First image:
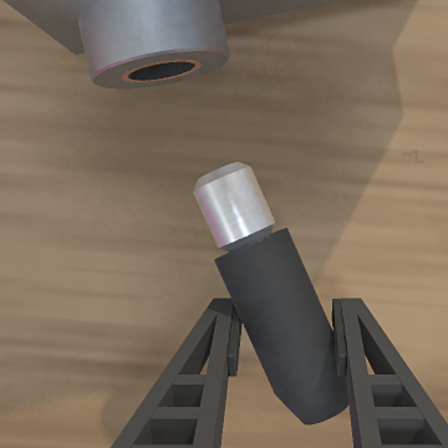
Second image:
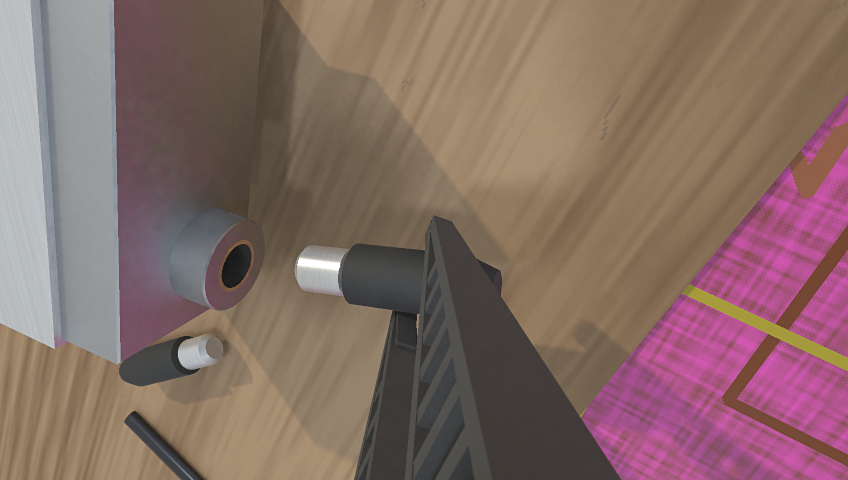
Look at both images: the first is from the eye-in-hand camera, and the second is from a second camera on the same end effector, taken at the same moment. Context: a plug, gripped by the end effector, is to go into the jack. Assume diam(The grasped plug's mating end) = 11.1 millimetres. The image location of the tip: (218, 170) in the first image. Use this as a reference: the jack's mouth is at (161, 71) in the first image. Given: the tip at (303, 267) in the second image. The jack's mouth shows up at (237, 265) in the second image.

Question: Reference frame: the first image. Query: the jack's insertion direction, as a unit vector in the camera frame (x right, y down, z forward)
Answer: [-0.19, -0.98, -0.08]
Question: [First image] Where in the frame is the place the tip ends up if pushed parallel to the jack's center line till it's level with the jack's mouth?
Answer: (196, 64)
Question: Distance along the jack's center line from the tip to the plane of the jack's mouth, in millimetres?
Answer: 18.6 mm
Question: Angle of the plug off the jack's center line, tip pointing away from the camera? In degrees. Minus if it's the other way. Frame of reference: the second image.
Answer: 6
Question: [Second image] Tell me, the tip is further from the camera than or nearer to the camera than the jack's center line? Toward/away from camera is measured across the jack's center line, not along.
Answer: Nearer
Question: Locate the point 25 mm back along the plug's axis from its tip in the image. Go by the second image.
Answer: (399, 279)
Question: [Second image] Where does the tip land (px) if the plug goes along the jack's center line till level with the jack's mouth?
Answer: (239, 243)
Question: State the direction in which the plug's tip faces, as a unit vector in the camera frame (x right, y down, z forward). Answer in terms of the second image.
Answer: [-0.94, -0.09, 0.34]
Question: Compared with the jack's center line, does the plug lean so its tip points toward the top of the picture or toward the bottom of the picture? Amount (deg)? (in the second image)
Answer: Down, 11°
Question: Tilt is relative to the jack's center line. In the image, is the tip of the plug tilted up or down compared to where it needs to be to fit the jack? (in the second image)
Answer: down
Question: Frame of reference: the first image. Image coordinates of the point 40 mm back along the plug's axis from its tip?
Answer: (309, 375)
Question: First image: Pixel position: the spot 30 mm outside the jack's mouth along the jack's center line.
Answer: (197, 241)
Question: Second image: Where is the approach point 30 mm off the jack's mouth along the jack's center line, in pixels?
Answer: (341, 305)
